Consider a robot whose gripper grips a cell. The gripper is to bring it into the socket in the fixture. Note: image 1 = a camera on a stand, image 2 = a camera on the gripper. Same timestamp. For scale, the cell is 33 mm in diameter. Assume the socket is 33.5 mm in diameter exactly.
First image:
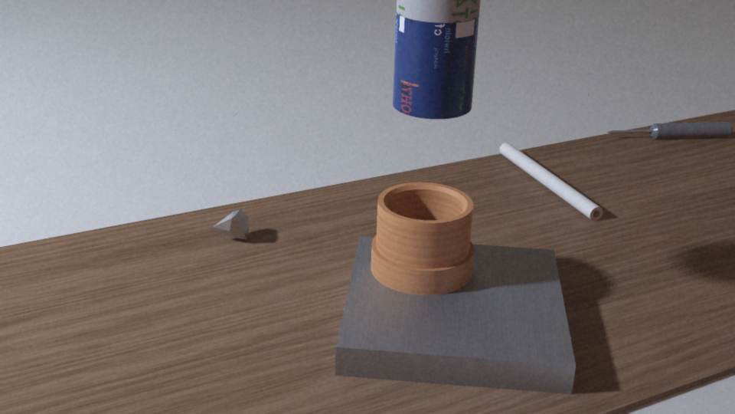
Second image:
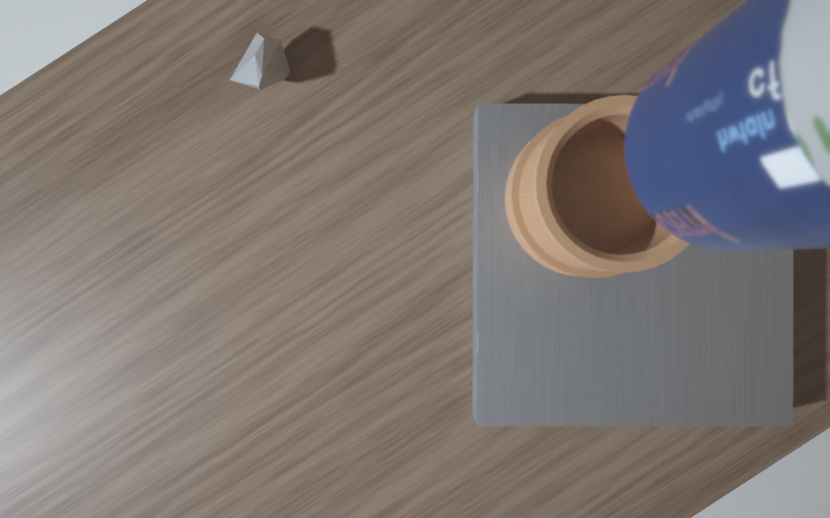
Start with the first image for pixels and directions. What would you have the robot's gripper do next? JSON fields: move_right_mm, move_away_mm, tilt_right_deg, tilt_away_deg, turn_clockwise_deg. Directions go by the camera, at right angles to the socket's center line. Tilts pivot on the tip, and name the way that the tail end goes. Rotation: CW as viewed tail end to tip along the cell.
{"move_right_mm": -0.3, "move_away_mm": 0.0, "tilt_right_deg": 0, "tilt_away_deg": 0, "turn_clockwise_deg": 0}

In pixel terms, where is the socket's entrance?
(425, 201)

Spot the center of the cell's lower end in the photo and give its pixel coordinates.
(431, 106)

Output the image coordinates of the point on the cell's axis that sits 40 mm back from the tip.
(437, 10)

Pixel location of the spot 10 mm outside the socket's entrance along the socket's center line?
(426, 180)

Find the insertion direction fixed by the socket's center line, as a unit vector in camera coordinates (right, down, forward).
[-0.03, 0.90, 0.43]

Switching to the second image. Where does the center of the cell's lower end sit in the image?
(727, 147)

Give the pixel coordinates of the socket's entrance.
(624, 183)

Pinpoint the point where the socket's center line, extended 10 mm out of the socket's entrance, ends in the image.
(641, 177)

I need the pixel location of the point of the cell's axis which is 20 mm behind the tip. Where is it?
(814, 116)

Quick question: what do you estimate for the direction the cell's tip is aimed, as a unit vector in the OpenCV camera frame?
[0.00, 0.00, 1.00]

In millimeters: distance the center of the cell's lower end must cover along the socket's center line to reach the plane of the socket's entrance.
44.0 mm

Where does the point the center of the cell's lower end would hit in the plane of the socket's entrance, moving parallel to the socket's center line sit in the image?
(625, 183)

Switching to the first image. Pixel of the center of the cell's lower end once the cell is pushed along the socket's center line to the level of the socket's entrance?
(426, 201)
